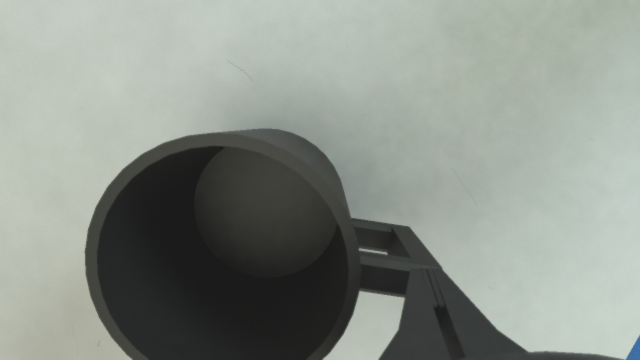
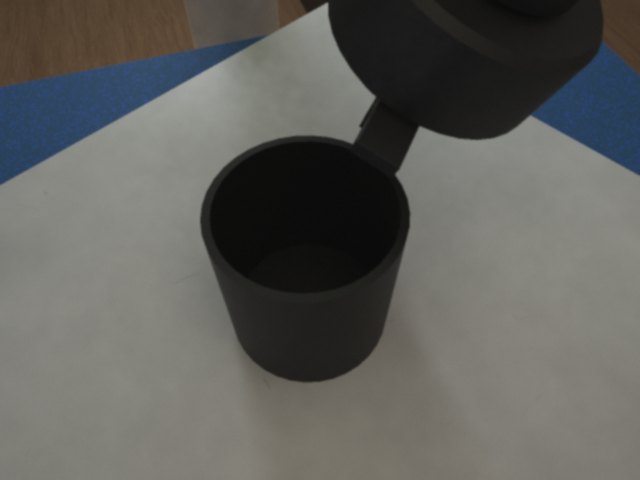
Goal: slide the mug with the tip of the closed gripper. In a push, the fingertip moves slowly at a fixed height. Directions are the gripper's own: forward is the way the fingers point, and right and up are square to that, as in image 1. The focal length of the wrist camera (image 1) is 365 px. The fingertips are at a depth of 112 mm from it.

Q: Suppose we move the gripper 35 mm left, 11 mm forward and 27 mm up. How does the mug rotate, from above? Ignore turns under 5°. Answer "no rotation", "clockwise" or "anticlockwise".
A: anticlockwise

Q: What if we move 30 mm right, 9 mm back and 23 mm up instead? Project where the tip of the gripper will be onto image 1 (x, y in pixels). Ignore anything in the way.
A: (561, 244)

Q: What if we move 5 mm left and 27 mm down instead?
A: (399, 339)

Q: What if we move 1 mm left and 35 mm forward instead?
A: (400, 215)

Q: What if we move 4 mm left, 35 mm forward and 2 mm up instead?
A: (392, 209)

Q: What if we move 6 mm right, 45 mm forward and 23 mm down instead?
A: (406, 242)

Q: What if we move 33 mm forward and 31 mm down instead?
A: (395, 275)
